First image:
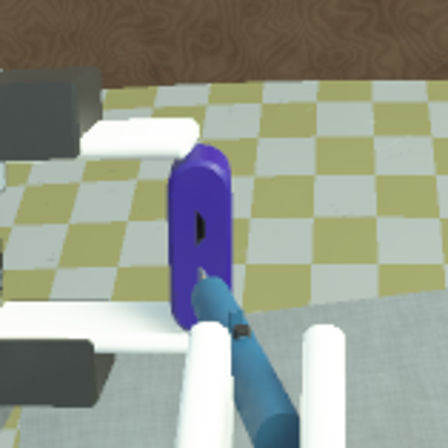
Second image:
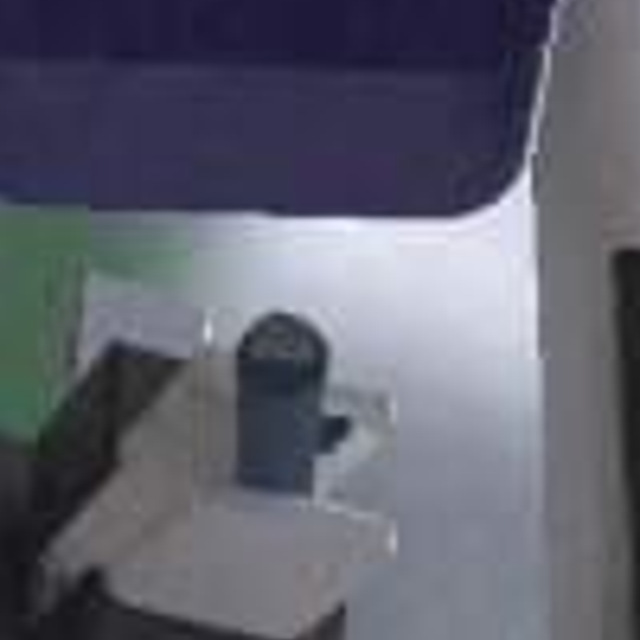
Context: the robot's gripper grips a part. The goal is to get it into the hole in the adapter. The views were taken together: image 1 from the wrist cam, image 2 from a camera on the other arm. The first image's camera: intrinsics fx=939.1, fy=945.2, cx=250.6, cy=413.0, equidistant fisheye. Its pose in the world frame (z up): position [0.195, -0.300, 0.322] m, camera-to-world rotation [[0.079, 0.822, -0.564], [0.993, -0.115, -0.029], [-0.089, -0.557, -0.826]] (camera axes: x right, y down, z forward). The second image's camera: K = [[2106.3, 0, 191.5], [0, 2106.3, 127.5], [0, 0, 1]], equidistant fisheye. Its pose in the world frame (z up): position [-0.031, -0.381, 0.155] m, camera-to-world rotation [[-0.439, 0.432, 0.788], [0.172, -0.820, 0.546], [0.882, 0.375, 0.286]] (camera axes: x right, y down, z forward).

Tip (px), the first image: [200, 276]
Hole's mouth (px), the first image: [200, 228]
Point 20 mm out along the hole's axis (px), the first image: [197, 261]
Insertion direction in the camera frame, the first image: [-0.03, -0.47, 0.88]
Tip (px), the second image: [284, 315]
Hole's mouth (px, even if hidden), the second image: [313, 138]
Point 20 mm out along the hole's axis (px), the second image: [306, 299]
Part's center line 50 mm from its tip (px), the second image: [276, 481]
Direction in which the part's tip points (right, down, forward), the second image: [-0.03, -0.39, -0.92]
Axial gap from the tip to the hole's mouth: 23.1 mm
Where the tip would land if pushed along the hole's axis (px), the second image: [288, 132]
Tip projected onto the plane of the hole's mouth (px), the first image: [202, 235]
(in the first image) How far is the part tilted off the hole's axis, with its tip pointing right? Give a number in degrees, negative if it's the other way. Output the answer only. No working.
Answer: -10.7
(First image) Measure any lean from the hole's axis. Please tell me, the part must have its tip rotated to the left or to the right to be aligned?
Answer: To the right.
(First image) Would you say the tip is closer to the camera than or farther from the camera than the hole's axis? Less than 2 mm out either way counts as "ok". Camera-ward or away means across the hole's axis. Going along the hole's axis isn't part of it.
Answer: ok
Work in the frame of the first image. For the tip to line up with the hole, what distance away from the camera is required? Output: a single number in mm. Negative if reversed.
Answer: -1.5
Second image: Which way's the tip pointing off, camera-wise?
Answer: Toward the camera.
